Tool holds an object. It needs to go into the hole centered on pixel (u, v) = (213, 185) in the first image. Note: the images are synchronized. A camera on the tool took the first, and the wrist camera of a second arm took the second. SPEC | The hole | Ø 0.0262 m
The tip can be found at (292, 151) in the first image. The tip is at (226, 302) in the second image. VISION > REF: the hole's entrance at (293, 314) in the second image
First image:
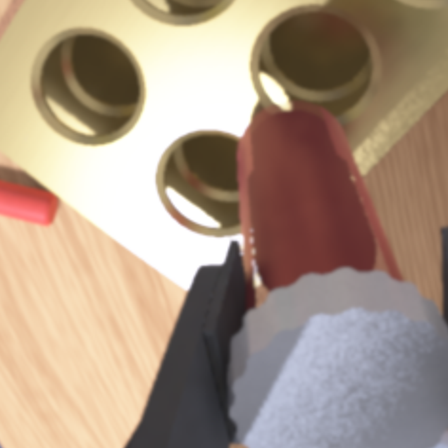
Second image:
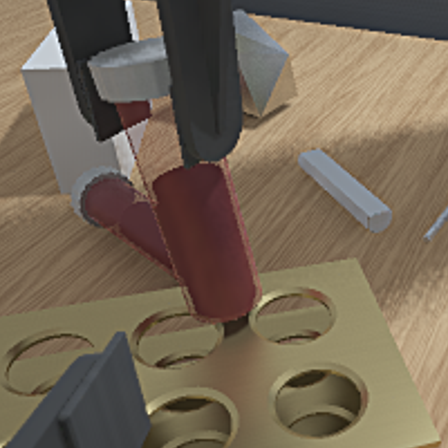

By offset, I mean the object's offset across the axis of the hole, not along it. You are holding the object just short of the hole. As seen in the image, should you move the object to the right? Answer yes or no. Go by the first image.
No
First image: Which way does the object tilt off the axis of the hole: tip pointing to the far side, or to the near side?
far side
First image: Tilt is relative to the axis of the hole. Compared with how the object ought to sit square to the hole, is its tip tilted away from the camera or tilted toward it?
Away from the camera
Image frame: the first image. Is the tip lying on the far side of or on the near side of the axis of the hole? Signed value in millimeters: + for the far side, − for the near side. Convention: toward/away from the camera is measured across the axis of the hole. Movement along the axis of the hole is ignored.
-16.8
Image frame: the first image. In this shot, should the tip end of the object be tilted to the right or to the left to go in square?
It should be tilted to the right.
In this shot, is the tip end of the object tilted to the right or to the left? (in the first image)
It's tilted to the left.
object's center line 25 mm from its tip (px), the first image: (303, 199)
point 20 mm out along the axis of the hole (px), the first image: (197, 225)
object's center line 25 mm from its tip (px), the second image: (207, 240)
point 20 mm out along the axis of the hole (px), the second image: (289, 268)
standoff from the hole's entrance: 3.8 mm
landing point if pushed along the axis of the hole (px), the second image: (228, 310)
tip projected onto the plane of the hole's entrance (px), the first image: (293, 144)
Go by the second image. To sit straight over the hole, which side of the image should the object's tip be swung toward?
Left
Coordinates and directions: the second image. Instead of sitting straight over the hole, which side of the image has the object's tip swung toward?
Right
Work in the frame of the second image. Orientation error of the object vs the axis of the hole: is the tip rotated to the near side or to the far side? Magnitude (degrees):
7° to the near side
